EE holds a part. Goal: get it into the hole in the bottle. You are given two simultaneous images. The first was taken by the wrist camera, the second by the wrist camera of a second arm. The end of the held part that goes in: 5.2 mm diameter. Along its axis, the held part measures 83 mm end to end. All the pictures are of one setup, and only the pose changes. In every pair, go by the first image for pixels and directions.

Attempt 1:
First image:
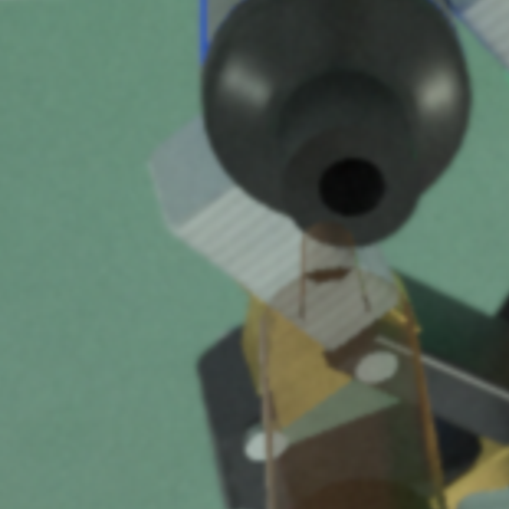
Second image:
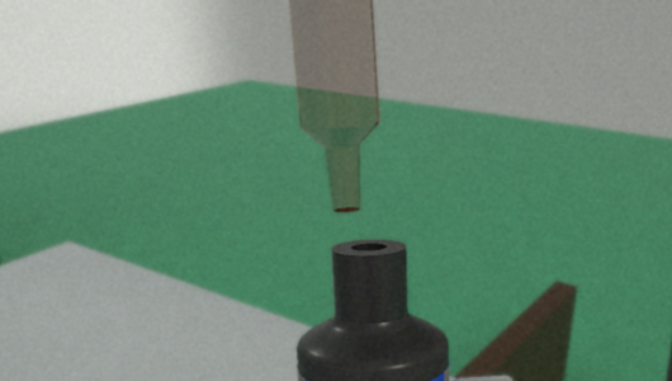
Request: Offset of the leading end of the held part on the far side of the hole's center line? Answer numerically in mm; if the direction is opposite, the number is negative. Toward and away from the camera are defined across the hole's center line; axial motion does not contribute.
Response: 1.5
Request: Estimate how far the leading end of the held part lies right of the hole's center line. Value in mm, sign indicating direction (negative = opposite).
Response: -2.7
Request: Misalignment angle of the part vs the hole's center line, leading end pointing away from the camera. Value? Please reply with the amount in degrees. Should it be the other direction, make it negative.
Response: -2.3
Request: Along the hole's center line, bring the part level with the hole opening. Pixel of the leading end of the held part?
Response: [322, 208]
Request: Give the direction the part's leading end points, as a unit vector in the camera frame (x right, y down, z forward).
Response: [-0.12, -0.55, 0.83]

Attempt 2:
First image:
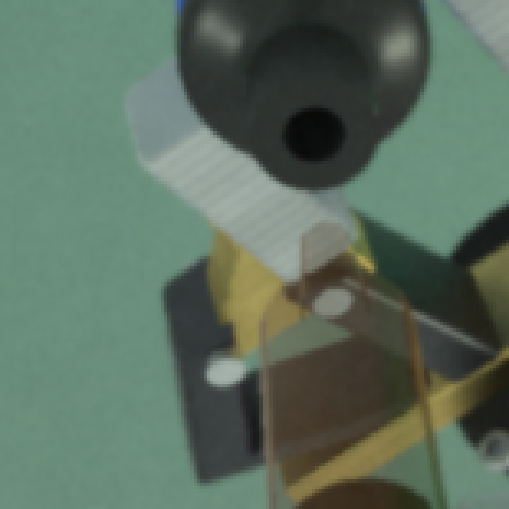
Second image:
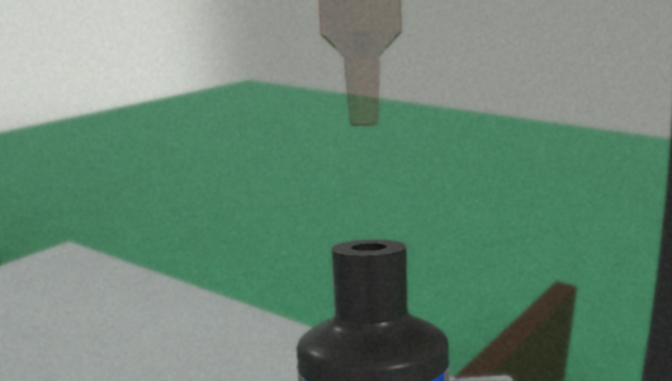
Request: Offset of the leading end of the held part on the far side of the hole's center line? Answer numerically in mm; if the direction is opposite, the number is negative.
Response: 0.0
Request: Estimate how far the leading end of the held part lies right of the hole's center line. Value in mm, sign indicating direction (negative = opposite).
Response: 0.0
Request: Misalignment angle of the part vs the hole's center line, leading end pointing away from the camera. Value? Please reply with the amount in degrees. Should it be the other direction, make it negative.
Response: 0.0
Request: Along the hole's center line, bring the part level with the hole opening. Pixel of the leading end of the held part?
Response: [314, 134]
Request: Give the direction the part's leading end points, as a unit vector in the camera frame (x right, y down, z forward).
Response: [-0.12, -0.55, 0.83]

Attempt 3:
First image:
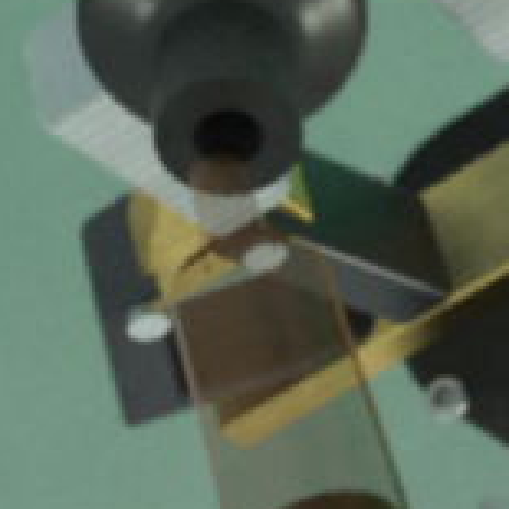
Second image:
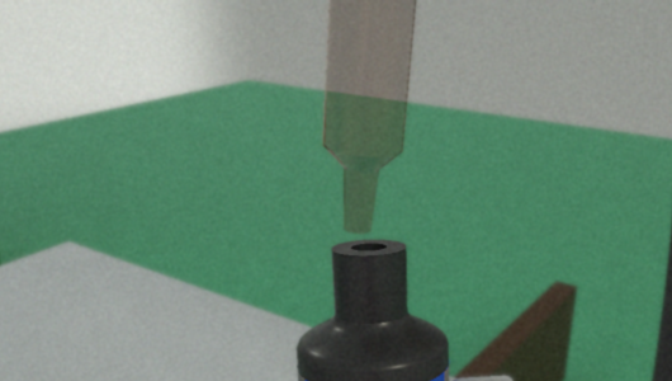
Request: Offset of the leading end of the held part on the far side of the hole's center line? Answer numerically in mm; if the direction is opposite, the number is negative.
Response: 1.3
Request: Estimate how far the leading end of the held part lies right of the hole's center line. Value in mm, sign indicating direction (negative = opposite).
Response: -1.0
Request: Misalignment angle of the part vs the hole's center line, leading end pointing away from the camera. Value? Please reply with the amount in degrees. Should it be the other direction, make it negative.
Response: -3.1
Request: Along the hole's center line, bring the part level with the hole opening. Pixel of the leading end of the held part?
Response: [215, 152]
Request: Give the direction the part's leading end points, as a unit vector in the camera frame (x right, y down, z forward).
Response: [-0.28, -0.69, 0.67]

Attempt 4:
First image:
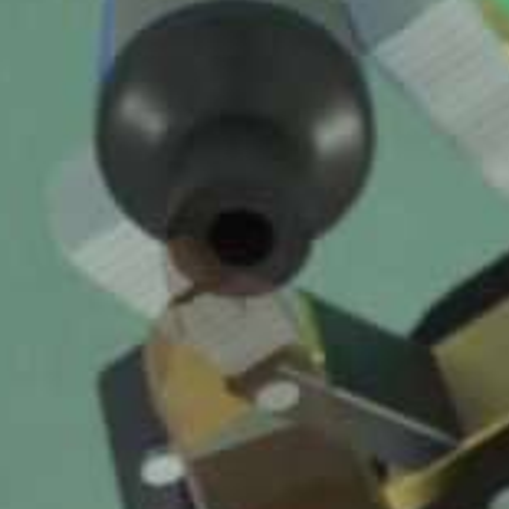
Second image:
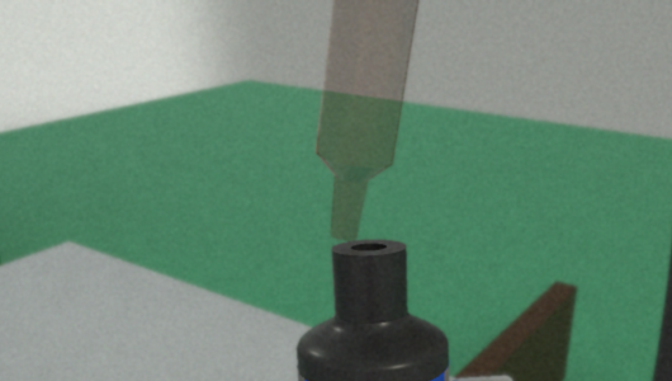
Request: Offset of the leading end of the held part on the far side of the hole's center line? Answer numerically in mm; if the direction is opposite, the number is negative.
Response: 0.7
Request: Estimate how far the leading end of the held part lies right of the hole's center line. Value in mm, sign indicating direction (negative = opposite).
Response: -4.2
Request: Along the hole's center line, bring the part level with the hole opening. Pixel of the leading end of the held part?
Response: [186, 247]
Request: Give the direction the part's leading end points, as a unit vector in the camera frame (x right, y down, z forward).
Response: [-0.33, -0.53, 0.78]

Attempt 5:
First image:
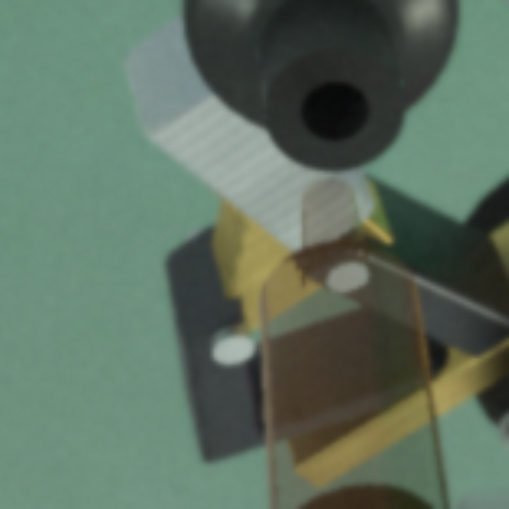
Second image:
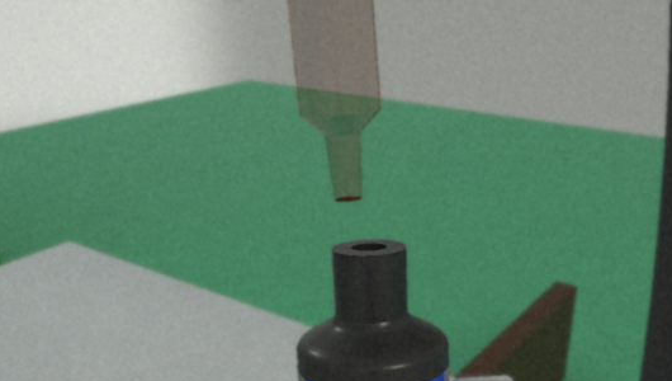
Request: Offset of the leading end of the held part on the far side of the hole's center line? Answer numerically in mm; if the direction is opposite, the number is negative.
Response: 3.2
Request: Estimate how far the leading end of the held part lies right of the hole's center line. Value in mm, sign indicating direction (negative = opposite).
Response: -1.4
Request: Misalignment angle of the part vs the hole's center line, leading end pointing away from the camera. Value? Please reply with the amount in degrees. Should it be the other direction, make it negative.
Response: -4.0
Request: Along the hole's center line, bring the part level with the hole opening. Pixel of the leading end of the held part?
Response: [322, 147]
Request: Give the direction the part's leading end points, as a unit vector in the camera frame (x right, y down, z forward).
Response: [-0.11, -0.64, 0.76]
